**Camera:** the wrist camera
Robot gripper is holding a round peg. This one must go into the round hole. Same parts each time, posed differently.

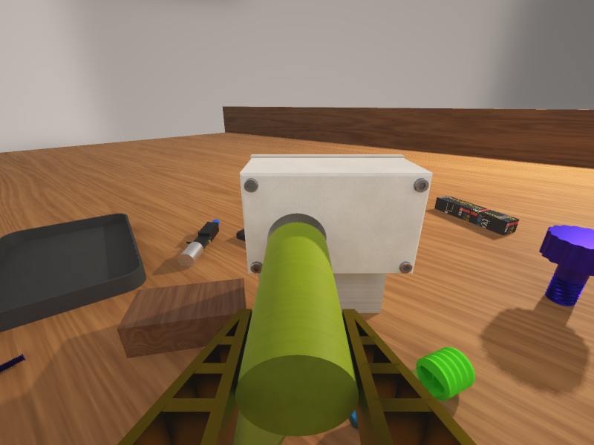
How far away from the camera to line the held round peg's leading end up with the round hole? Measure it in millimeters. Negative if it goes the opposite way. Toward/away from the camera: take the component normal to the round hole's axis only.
0.0
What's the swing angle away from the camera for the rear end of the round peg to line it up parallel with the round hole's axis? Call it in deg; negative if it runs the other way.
0
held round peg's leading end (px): (297, 250)

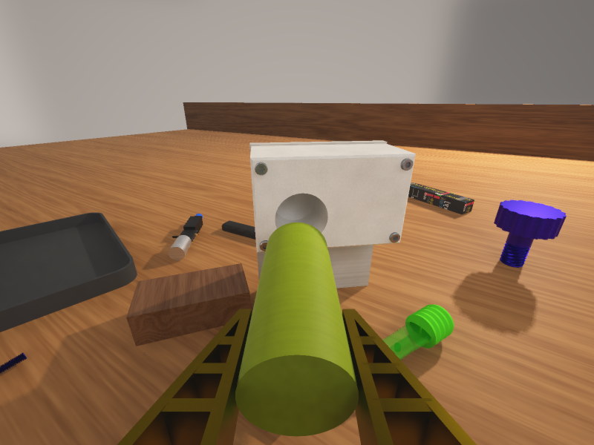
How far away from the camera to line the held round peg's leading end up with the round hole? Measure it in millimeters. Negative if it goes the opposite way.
-2.1
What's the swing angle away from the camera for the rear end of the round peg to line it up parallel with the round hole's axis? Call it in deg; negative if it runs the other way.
3
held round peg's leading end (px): (297, 250)

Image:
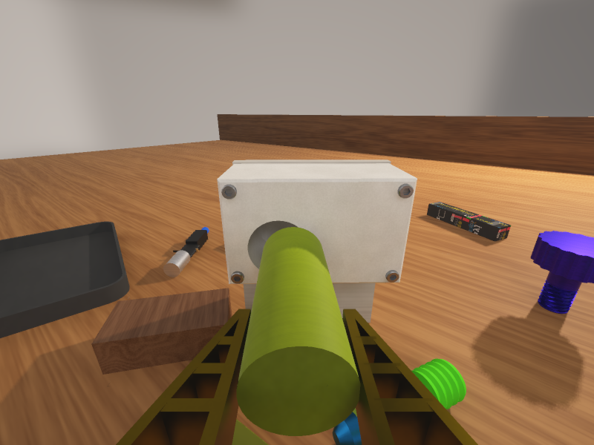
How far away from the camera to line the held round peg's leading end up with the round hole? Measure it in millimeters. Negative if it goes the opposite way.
-1.1
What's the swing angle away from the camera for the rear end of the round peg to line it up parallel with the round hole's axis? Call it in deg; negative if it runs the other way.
2
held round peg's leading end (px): (293, 255)
